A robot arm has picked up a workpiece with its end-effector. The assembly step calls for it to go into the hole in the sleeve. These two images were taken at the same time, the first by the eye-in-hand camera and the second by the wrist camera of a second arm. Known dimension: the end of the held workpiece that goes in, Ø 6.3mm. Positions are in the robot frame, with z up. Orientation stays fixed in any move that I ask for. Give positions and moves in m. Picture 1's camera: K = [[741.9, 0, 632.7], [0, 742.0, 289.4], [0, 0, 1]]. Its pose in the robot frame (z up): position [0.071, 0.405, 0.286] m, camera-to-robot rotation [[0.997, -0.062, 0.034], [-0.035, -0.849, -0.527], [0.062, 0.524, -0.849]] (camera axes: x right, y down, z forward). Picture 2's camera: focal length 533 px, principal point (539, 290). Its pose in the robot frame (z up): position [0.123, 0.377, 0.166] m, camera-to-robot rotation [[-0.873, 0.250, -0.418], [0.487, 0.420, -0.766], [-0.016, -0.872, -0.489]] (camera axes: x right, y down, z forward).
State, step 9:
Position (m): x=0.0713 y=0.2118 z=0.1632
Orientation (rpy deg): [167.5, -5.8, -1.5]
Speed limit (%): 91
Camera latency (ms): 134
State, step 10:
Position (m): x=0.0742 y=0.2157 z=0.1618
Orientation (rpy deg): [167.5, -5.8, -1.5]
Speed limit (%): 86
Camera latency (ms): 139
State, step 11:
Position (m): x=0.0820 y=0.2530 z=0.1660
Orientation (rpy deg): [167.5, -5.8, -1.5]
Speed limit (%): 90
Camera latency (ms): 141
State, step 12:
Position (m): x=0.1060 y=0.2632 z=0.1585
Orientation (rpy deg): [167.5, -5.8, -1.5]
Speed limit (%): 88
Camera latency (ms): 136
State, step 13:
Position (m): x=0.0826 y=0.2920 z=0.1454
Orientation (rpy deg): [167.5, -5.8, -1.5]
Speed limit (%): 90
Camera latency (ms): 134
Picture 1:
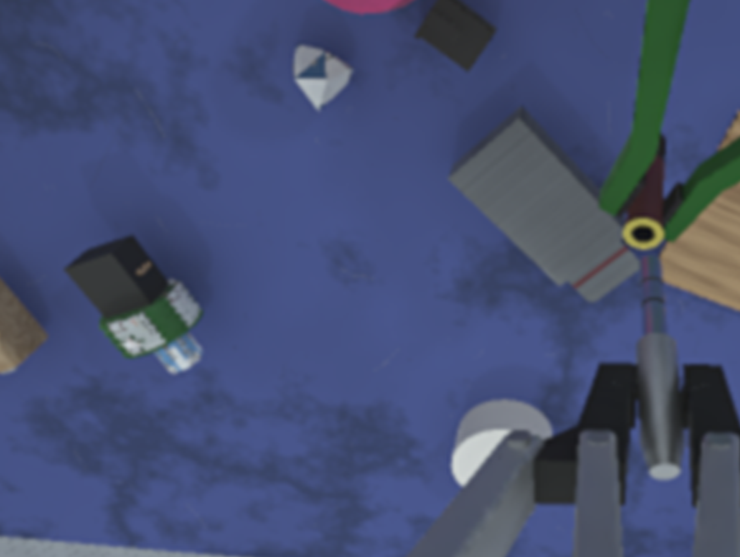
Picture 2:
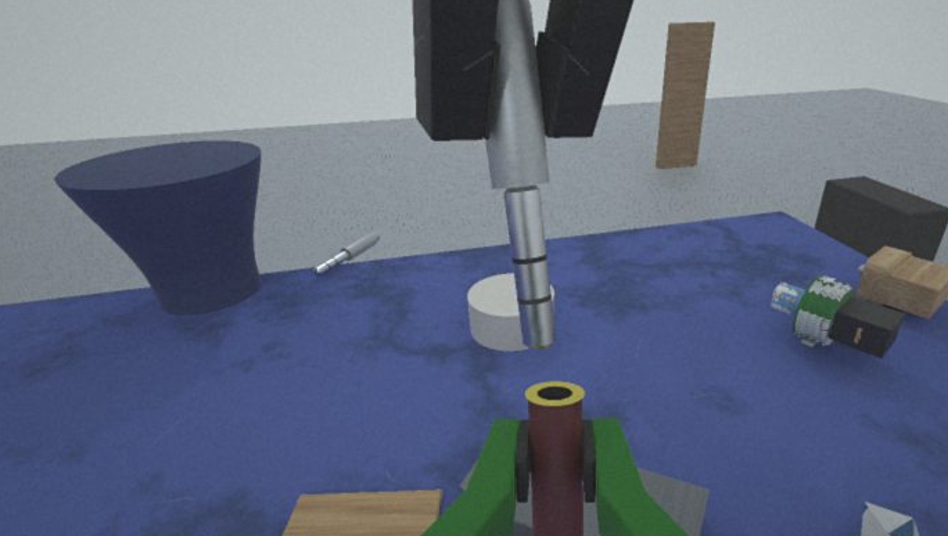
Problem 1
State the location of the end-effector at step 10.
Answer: x=0.0742 y=0.2157 z=0.1618
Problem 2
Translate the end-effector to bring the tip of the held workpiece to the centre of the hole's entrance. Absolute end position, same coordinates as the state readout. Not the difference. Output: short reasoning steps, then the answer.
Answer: Now at x=0.0826 y=0.2920 z=0.1454
Move by x=-0.0011 y=0.0036 z=-0.0095
x: 0.0826 - 0.0011 = 0.0815
y: 0.2920 + 0.0036 = 0.2956
z: 0.1454 - 0.0095 = 0.1359
Answer: x=0.0815 y=0.2956 z=0.1359
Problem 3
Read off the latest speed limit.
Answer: 90%
